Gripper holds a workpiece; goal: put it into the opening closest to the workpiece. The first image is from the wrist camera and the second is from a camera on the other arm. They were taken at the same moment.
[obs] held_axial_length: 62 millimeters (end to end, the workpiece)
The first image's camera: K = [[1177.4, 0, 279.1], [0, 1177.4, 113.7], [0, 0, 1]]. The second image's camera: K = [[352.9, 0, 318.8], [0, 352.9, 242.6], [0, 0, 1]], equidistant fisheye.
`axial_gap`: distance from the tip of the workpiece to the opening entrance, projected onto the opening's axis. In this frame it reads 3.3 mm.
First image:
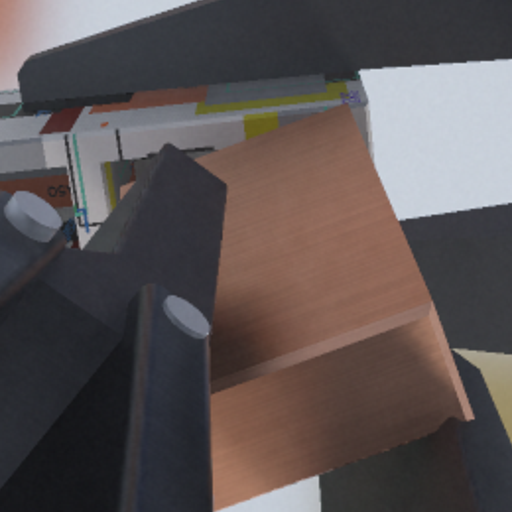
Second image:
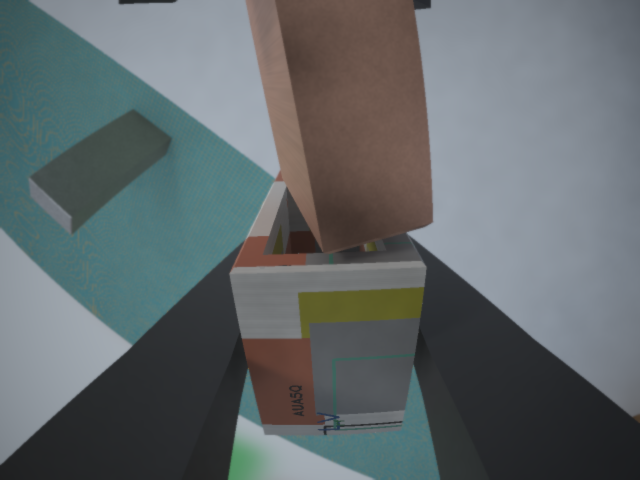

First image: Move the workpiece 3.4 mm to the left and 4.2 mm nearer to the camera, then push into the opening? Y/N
No. That move goes the wrong way. Swing the workpiece's back end 6° to the left and 6° nearer to the camera, pivoting on its tip. Turn it 14° clockwise, as seen from its back end. Move the workpiece 3.4 mm to the left and 4.2 mm further from the camera. Then guide it straight in.
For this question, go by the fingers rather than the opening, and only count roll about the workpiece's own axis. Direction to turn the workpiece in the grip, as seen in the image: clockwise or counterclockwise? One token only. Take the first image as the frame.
counterclockwise
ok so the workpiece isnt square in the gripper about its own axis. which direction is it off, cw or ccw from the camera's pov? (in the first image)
cw
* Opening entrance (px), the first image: (228, 203)
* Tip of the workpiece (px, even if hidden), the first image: (251, 187)
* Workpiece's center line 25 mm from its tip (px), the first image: (265, 263)
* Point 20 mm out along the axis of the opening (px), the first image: (224, 248)
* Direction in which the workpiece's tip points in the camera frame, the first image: [-0.10, -0.37, 0.92]
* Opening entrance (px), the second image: (323, 209)
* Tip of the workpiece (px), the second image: (341, 199)
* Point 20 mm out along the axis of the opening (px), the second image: (319, 108)
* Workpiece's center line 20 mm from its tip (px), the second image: (324, 91)
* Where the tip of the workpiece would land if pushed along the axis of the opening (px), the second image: (342, 216)
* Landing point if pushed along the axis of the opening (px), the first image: (251, 180)
